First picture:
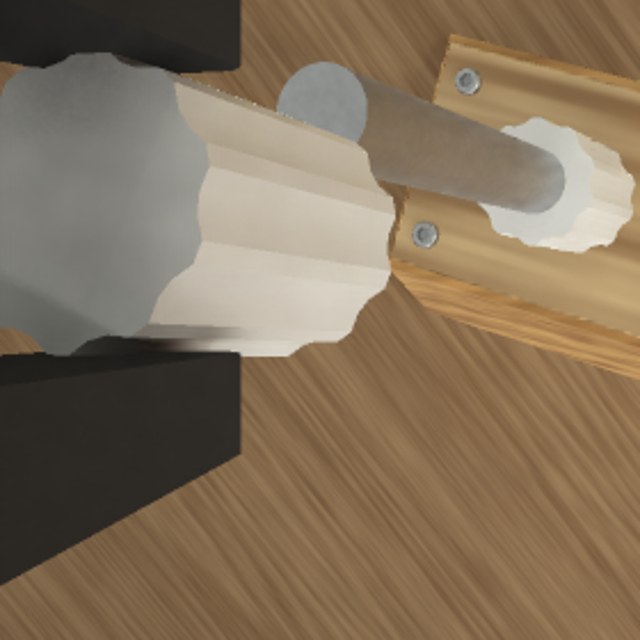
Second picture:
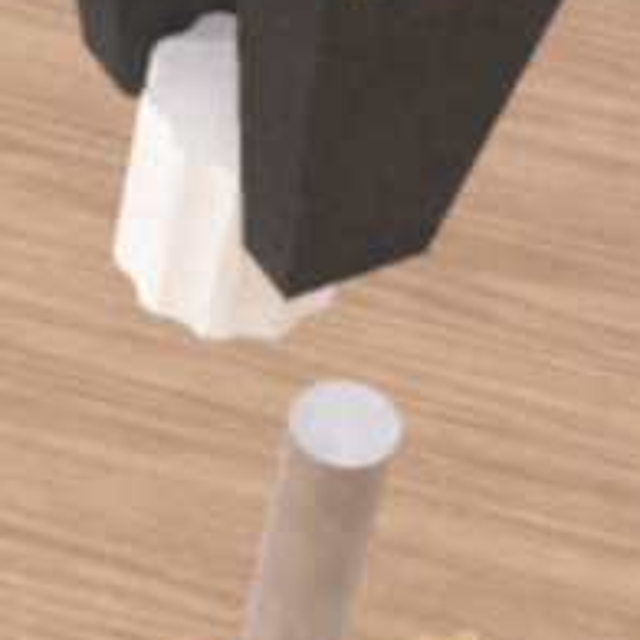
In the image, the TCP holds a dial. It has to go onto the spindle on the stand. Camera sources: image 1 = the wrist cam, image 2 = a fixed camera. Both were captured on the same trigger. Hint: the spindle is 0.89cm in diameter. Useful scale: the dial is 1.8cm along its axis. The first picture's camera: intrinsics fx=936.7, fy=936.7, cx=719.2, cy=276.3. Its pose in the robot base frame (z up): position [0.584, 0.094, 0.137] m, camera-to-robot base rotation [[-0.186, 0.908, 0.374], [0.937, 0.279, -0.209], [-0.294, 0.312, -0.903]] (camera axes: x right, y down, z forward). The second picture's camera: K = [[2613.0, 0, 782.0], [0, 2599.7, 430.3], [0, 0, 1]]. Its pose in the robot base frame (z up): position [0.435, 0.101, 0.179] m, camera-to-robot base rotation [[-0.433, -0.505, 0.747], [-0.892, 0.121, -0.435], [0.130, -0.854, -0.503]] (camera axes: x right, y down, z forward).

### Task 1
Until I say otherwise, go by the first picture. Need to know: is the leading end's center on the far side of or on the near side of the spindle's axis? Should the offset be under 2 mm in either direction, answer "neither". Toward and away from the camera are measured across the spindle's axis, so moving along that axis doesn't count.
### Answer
Near side
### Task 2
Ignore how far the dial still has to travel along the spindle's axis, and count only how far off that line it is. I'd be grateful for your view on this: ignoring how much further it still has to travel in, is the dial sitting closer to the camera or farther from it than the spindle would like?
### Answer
closer
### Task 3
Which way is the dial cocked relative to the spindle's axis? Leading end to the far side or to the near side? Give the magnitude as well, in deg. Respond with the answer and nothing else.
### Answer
Near side, 1°
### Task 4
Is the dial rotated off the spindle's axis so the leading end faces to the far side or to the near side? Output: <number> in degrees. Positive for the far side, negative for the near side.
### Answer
-1
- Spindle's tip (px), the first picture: (321,113)
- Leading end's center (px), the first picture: (291,238)
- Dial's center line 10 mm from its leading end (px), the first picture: (188,219)
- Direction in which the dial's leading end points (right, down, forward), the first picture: [0.21, 0.08, 0.97]
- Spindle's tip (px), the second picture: (345,423)
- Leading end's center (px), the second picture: (228,254)
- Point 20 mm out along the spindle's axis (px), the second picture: (385,257)
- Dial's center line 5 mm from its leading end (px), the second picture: (238,213)
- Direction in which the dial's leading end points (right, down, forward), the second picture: [-0.31, 0.58, 0.75]
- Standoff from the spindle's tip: 10.7 mm
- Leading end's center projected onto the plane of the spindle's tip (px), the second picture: (212,342)
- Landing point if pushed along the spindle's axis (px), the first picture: (373,247)
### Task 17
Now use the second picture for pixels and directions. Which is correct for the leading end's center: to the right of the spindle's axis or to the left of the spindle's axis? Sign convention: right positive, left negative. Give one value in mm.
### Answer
-11.6
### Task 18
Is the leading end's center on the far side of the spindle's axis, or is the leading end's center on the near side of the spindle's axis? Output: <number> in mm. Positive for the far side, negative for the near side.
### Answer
5.6
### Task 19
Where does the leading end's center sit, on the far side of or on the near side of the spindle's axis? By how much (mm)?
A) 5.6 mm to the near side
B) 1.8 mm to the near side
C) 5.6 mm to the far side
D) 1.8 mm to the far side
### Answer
C
